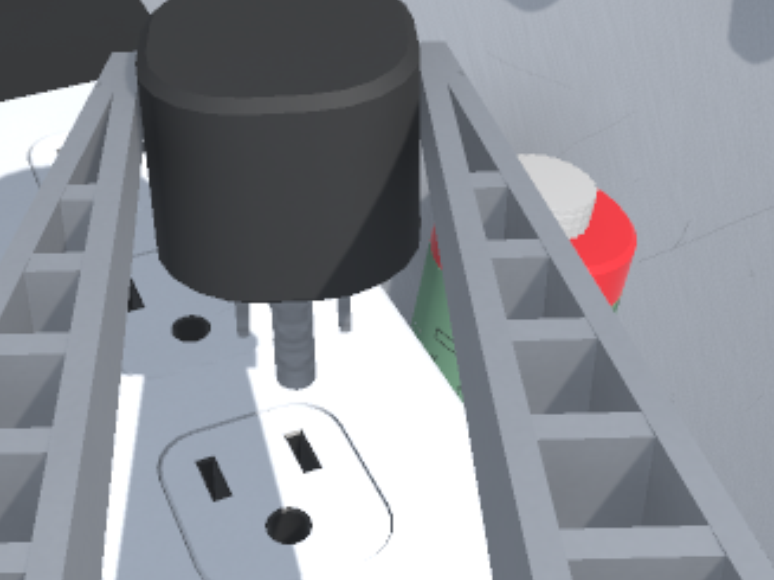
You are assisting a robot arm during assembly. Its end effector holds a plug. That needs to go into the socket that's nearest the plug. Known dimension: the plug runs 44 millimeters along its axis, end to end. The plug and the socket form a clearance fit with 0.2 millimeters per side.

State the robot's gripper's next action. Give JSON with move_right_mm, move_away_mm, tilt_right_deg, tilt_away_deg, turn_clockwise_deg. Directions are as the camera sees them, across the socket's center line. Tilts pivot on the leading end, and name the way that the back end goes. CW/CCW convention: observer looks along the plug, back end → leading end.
{"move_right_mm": -3.6, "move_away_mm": -2.5, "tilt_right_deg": 1, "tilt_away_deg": -2, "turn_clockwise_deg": -20}
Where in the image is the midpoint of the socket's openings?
(272, 492)
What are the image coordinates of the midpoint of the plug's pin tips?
(295, 347)
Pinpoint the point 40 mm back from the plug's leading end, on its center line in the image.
(278, 63)
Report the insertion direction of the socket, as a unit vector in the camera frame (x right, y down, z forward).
[0.04, 0.85, 0.52]
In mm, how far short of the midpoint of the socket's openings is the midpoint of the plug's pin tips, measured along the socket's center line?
22.8 mm
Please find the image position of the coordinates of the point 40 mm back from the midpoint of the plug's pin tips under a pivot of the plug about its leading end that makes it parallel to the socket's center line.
(286, 71)
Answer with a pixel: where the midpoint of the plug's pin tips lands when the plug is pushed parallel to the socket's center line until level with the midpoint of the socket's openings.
(299, 476)
